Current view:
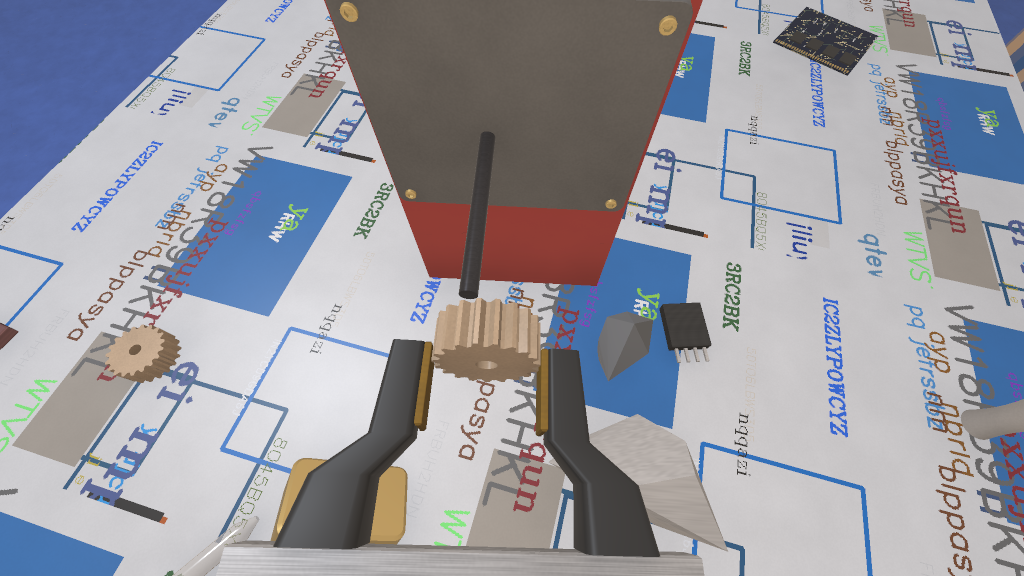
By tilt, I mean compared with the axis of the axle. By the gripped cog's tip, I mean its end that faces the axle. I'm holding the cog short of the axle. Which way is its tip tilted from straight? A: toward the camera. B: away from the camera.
B
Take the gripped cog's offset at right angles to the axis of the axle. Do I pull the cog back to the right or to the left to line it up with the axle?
left
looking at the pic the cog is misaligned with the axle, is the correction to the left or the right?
to the left
